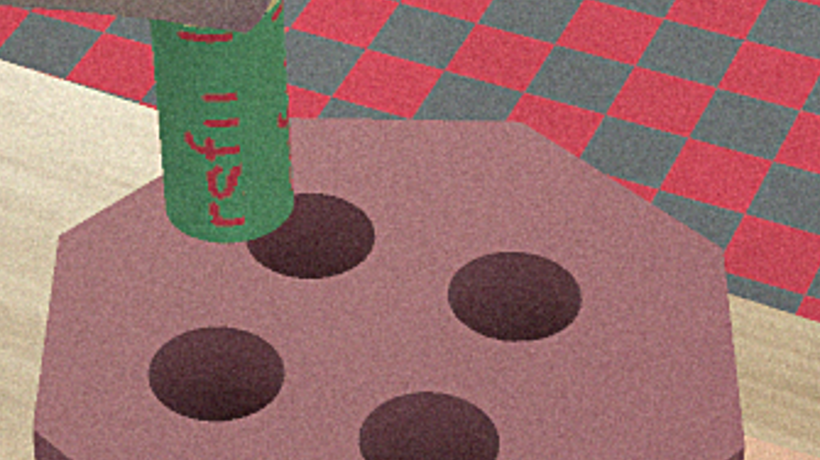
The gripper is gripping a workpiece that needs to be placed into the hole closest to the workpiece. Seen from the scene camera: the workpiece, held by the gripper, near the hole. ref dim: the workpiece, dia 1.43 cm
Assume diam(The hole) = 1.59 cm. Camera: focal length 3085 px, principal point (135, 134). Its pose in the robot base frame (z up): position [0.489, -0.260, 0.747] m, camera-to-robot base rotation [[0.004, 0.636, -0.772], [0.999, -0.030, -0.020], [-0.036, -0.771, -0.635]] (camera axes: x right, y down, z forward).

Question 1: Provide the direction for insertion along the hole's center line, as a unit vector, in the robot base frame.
[0.00, 0.00, -1.00]
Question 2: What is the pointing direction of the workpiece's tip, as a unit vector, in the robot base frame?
[0.06, 0.04, -1.00]
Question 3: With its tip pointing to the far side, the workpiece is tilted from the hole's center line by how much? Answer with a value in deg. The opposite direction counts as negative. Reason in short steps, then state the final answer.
If it were straight, the workpiece would be seen about 49° from end-on
It's seen about 53° from end-on
Its rear end leans 53 - 49 = 4° to the far side, so its tip points to the near side
Final answer: -4
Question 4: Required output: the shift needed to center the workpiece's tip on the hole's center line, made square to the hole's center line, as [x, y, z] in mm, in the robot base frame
[1.6, -2.0, 0.0]
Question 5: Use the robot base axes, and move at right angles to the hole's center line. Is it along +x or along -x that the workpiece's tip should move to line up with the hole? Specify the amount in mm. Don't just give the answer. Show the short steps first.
Move right ≈ -2.0 mm, along [0.01, 1.00, 0.00]
Move to the far side ≈ -1.6 mm, along [-1.00, 0.01, 0.00]
x: -2.0 × 0.01 + -1.6 × -1.0 = 1.6 mm
Final answer: +x, 1.6 mm
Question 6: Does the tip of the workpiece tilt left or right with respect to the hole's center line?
right
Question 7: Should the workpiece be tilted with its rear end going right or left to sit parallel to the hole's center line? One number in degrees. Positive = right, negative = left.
2
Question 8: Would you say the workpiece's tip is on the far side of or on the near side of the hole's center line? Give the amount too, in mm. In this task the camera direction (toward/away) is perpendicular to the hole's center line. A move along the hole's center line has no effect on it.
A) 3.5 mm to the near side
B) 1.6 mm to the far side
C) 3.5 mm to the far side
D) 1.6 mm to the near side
B
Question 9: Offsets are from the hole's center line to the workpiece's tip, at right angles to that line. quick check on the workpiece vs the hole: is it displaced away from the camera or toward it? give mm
away from the camera, 1.6 mm
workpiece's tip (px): (229, 206)
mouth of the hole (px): (216, 373)
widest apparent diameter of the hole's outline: 136 px
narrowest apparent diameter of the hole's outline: 94 px
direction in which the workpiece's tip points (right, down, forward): [0.07, 0.81, 0.58]
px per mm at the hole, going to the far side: 6.0
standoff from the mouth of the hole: 24.1 mm
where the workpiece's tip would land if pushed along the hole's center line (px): (233, 363)
